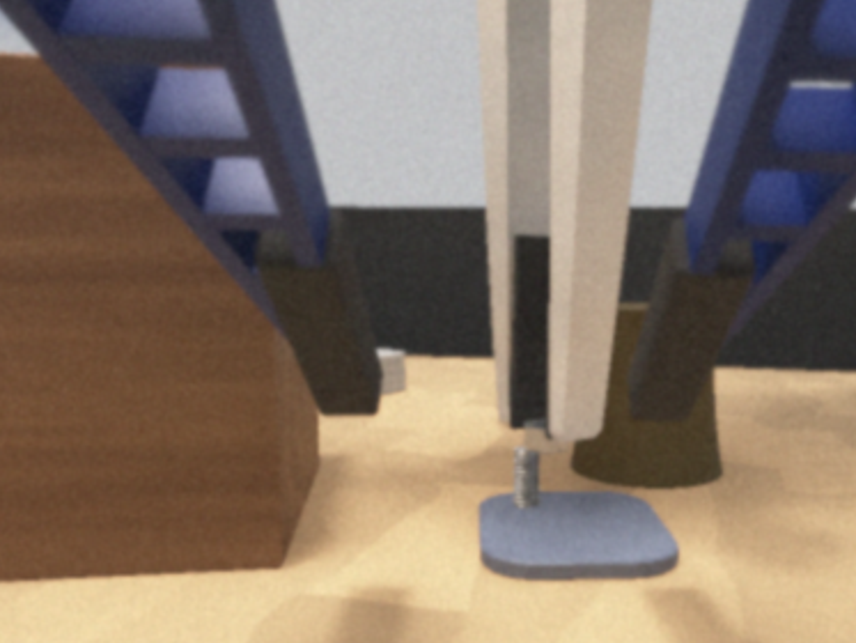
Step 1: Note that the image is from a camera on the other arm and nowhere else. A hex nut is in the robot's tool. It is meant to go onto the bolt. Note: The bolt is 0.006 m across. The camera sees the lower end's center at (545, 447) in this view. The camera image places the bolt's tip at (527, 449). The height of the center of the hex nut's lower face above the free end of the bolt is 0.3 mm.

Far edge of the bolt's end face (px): (527, 445)
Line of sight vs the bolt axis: 76.4 degrees
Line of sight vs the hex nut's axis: 75.2 degrees
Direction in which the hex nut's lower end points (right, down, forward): [-0.04, 0.98, 0.18]
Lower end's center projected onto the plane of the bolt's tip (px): (545, 449)

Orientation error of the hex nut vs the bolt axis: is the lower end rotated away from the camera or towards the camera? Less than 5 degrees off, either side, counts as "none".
none

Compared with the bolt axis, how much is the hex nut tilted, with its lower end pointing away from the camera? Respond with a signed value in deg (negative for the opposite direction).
1.4

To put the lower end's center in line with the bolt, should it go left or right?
Left

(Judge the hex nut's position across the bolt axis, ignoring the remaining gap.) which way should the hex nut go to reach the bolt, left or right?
left
